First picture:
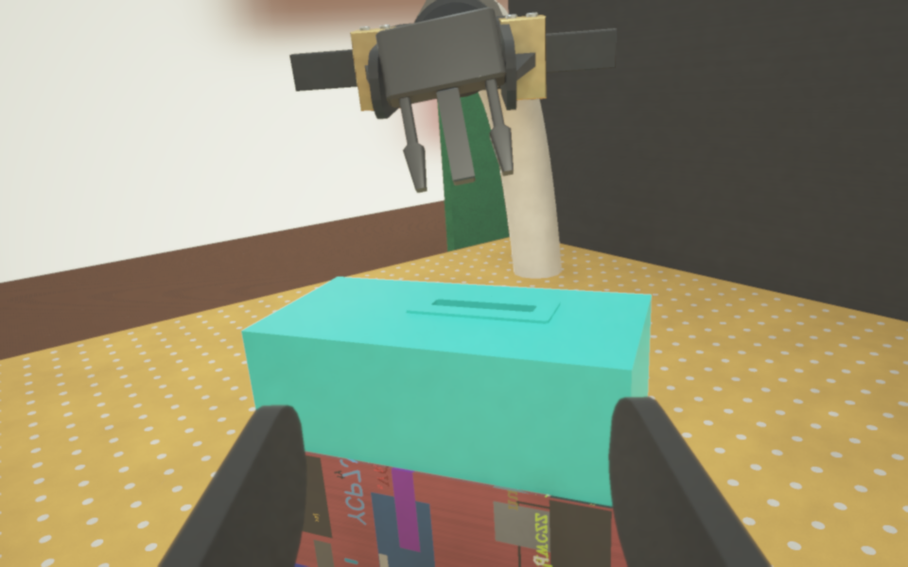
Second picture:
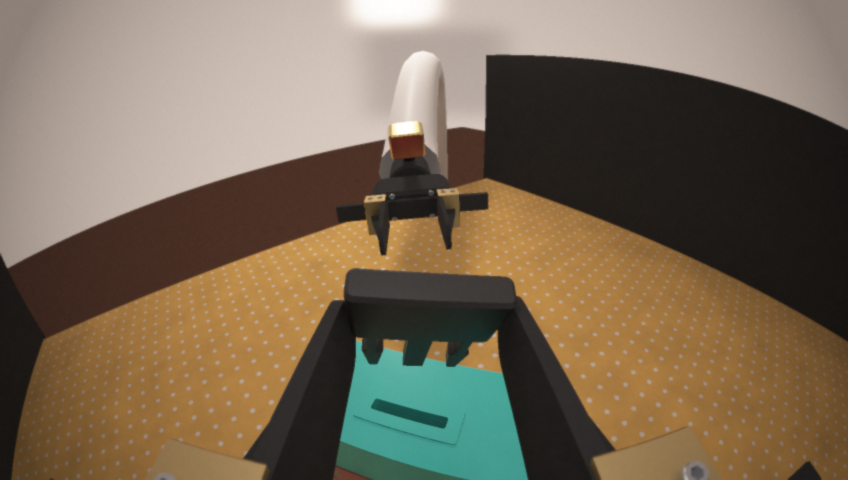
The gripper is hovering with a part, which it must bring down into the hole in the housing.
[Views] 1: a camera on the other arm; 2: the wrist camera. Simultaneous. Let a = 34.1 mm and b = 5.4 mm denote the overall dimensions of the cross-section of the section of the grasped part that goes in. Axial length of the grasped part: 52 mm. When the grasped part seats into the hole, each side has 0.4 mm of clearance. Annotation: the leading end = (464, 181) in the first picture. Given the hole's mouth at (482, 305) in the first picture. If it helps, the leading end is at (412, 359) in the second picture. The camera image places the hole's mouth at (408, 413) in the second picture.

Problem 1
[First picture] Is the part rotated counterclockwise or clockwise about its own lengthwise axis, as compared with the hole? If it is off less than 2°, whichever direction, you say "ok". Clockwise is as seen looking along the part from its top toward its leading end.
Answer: counterclockwise
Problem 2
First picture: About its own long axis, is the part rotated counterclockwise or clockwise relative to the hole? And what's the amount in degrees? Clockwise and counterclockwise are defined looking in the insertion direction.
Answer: 20° counterclockwise
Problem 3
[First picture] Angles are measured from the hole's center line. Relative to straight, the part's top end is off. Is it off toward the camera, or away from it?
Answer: away
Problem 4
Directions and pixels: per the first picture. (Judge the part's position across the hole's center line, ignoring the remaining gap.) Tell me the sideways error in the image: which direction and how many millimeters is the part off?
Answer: Left, 3.6 mm
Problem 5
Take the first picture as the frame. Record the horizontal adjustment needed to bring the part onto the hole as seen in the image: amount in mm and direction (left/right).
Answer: 3.6 mm right
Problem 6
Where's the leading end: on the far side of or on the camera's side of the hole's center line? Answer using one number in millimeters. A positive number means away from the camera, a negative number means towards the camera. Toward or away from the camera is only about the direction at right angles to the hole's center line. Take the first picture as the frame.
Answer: 1.5
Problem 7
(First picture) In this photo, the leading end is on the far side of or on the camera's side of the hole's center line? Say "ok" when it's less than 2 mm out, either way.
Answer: ok
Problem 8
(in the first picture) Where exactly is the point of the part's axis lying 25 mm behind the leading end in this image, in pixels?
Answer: (450, 104)
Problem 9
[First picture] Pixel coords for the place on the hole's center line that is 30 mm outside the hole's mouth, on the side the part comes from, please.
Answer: (478, 214)
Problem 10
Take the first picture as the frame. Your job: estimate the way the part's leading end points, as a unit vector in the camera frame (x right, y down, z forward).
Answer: [0.18, 0.98, -0.10]
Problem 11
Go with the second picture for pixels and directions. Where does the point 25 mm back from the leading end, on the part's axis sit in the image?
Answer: (420, 333)
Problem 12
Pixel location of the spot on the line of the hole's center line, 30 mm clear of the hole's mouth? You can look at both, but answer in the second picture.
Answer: (404, 373)
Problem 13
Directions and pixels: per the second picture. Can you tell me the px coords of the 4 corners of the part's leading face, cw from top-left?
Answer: (369, 349), (454, 352), (455, 367), (368, 364)
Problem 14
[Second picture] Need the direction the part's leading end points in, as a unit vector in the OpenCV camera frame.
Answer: [-0.12, 0.61, 0.78]
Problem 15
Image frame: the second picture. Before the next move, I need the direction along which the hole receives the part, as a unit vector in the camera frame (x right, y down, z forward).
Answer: [0.03, 0.88, 0.48]
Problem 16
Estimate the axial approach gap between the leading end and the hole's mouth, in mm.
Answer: 40.1
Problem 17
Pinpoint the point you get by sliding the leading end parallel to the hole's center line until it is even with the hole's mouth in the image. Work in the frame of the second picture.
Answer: (417, 416)
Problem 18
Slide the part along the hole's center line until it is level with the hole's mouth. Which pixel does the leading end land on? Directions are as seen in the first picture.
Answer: (471, 304)
